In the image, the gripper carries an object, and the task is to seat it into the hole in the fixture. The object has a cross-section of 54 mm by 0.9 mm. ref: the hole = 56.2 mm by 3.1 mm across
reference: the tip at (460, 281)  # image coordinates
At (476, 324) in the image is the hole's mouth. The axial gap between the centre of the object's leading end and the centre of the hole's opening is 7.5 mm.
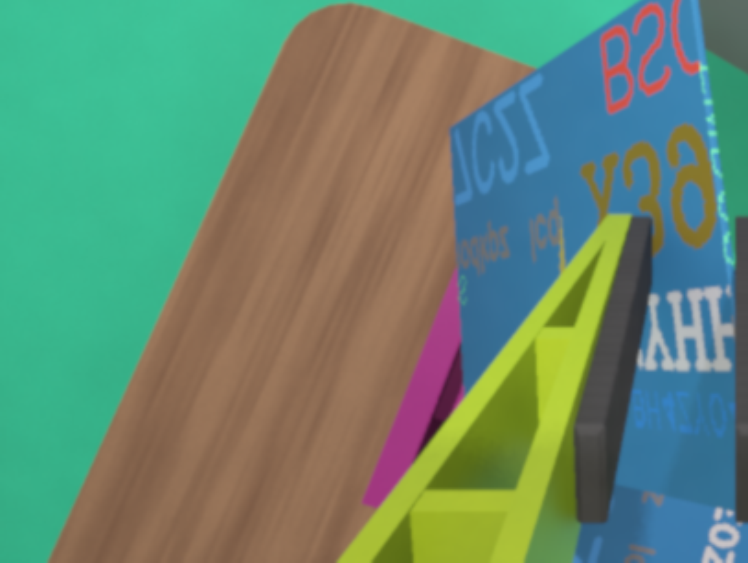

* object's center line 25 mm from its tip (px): (510, 269)
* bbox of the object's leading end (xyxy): [449, 135, 471, 440]
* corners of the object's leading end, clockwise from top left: (449, 135), (454, 135), (471, 439), (466, 440)
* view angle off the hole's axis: 13°
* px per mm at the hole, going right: 5.7
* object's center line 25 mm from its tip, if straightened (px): (441, 310)
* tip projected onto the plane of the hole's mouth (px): (464, 274)
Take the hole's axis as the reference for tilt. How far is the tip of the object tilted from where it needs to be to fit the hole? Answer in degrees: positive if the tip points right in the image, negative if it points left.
-23°
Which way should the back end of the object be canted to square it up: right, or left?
It should be canted left.
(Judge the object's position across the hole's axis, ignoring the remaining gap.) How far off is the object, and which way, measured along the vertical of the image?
9.0 mm toward the top
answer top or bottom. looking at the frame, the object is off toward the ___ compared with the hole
top
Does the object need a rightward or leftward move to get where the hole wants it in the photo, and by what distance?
Rightward, 2.4 mm
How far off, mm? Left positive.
2.4 mm
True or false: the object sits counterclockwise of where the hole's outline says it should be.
True.
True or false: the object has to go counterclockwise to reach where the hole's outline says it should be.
False.
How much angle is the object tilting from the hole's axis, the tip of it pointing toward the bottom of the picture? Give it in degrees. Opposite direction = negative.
12
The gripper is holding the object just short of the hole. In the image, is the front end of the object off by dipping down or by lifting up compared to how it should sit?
down
